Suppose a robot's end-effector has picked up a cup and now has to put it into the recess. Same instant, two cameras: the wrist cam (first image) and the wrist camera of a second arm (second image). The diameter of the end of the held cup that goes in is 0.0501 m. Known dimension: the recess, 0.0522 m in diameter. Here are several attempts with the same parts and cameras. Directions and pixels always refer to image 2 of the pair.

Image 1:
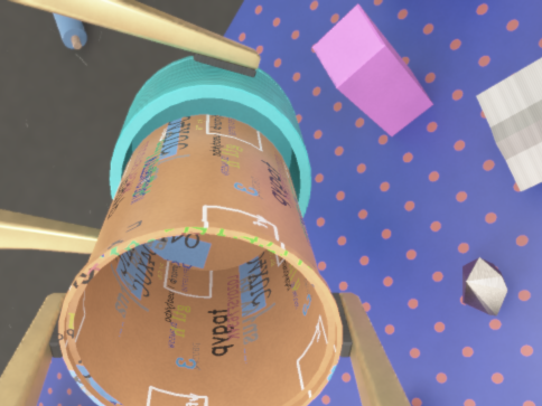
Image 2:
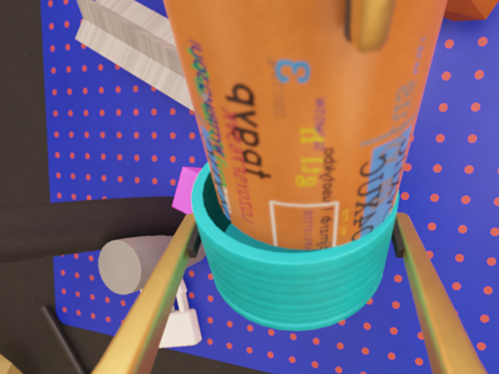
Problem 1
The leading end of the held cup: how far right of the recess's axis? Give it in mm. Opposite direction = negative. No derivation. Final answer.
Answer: 3.3

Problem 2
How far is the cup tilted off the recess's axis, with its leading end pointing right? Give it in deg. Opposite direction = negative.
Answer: 0

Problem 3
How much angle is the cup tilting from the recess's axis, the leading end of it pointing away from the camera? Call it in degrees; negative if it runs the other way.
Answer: 0

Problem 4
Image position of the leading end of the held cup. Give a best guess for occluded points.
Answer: (307, 183)

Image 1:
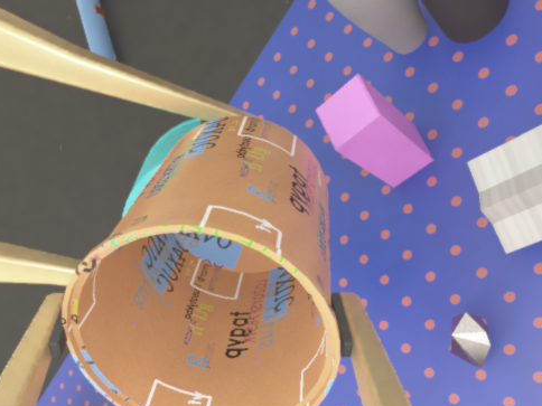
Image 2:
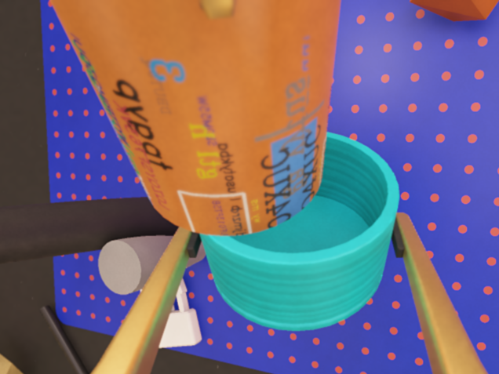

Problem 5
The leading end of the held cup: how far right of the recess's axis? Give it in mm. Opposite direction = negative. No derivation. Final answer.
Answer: -16.4

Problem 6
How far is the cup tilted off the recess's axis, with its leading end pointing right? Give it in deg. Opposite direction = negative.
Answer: -1

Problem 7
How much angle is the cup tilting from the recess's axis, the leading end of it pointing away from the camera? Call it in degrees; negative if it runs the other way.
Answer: 5

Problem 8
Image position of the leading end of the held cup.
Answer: (235, 167)

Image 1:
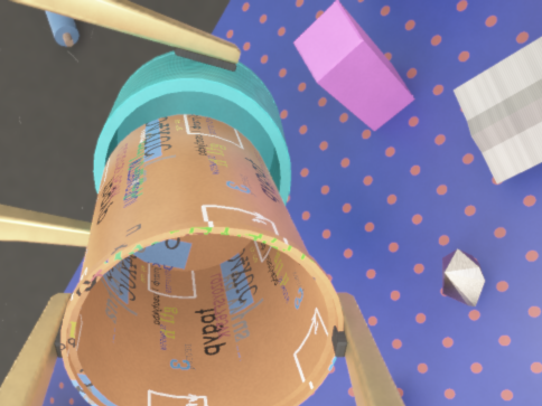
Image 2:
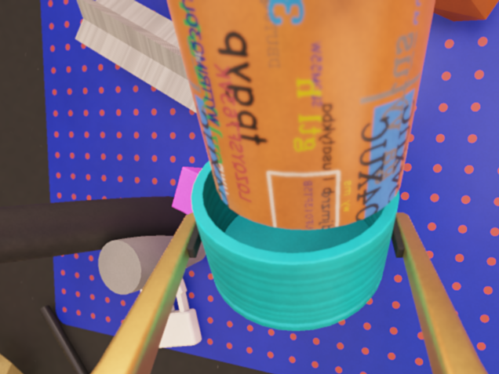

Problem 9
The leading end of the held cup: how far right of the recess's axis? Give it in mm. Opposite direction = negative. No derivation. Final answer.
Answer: 3.7

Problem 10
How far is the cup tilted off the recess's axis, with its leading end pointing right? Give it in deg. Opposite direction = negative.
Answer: 1

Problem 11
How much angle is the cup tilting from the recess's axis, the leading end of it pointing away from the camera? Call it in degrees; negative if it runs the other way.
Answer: -6

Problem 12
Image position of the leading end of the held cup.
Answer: (308, 170)

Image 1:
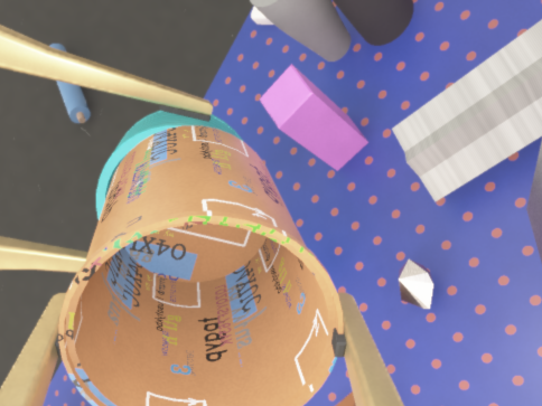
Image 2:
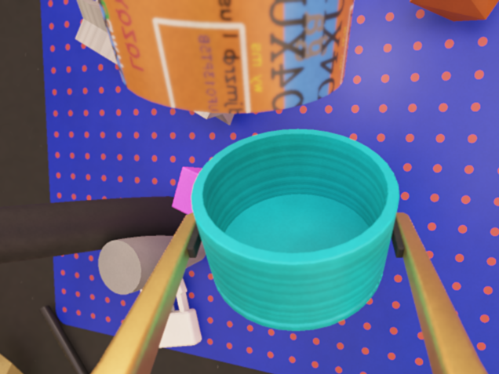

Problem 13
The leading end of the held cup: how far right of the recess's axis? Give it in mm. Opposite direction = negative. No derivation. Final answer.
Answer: -12.2

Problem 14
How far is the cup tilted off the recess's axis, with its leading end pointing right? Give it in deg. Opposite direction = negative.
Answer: -3

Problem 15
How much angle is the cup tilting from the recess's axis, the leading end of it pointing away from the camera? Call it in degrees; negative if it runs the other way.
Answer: -5

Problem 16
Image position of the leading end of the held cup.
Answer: (237, 67)
